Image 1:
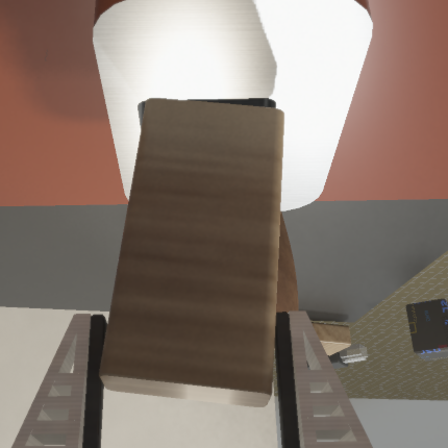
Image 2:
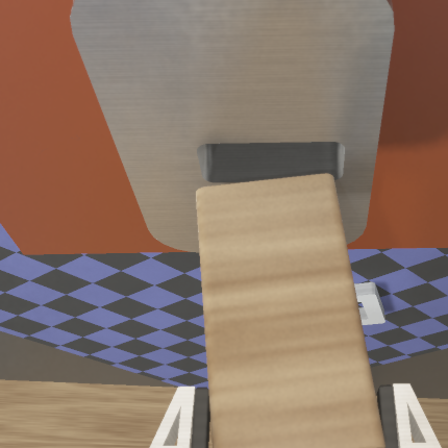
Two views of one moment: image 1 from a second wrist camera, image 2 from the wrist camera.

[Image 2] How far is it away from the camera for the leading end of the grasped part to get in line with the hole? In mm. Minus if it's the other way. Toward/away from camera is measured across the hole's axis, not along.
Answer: -5.8

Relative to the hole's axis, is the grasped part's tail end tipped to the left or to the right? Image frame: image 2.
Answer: Right

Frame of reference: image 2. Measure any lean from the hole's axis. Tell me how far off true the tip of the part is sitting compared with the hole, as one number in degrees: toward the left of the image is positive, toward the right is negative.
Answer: 7°
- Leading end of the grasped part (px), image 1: (214, 118)
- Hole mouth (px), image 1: (206, 117)
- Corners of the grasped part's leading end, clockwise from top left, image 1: (145, 95), (286, 108), (279, 140), (148, 128)
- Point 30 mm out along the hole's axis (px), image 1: (210, 252)
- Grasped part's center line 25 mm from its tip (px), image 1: (201, 234)
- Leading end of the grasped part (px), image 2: (265, 196)
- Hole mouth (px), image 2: (271, 163)
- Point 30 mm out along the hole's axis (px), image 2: (270, 304)
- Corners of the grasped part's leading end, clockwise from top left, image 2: (194, 186), (334, 171), (331, 204), (201, 219)
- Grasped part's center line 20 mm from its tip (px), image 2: (277, 285)
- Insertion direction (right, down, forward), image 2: [-0.01, -0.85, 0.53]
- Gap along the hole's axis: 4.1 mm
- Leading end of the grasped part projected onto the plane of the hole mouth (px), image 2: (266, 179)
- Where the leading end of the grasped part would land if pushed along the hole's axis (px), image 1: (213, 101)
